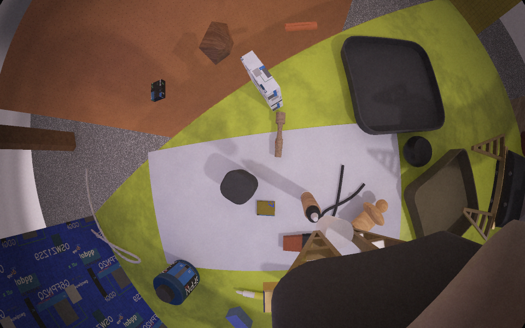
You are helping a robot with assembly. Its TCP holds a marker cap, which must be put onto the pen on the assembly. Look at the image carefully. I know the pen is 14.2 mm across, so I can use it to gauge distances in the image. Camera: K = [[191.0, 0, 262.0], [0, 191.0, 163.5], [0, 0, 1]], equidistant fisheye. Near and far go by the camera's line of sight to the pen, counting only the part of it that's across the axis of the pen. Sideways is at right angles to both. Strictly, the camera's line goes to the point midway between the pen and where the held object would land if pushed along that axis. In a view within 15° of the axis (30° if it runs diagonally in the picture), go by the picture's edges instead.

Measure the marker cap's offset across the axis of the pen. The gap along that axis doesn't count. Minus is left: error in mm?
6.0 mm

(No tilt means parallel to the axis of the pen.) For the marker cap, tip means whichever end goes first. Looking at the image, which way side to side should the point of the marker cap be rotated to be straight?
Right

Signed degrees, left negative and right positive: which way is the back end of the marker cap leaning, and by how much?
+9°

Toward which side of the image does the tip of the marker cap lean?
Left

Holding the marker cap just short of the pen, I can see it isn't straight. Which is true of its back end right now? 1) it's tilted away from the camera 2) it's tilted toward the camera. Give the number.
2

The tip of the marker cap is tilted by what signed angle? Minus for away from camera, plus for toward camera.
-8°

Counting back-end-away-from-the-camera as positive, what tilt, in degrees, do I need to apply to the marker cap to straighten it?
8 degrees
